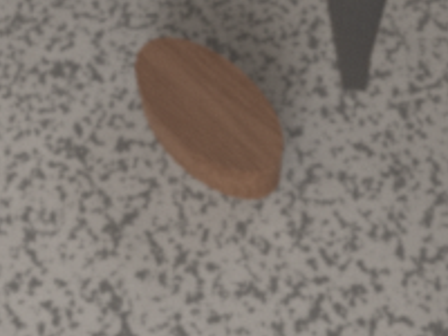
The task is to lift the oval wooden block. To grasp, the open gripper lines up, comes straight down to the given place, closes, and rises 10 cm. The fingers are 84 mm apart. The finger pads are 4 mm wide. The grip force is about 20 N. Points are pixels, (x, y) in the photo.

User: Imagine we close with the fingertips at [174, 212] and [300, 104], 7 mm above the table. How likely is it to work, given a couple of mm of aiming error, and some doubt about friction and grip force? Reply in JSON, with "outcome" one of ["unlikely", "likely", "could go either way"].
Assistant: {"outcome": "likely"}
